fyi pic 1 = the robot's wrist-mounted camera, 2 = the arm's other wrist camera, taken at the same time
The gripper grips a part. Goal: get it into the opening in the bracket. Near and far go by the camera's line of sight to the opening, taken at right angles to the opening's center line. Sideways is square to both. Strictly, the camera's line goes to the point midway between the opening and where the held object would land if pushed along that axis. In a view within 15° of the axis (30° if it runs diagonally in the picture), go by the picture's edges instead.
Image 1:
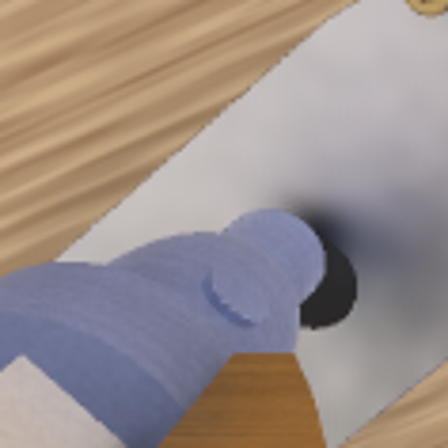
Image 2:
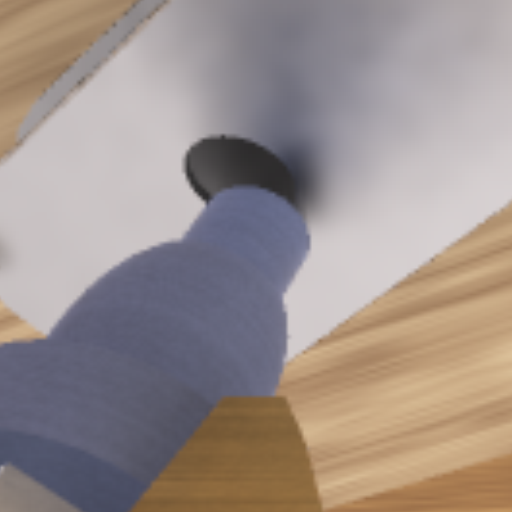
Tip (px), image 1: (277, 253)
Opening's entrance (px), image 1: (308, 282)
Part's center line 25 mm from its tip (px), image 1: (192, 331)
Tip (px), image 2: (258, 229)
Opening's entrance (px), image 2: (240, 179)
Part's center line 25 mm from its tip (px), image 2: (178, 350)
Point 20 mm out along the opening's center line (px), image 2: (185, 289)
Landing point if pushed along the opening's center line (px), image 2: (267, 209)
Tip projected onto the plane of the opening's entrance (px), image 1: (289, 247)
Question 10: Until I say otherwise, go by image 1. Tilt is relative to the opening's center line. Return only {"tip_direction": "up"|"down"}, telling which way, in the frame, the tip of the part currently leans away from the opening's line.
{"tip_direction": "up"}
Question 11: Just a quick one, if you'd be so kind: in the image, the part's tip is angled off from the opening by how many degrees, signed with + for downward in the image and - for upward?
-7°
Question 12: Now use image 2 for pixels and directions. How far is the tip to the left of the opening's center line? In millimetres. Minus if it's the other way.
-4.2
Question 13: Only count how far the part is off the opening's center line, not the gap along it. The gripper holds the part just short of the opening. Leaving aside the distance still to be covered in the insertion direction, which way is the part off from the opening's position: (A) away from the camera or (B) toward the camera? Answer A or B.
A
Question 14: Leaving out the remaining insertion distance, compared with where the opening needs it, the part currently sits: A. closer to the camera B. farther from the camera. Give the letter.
B
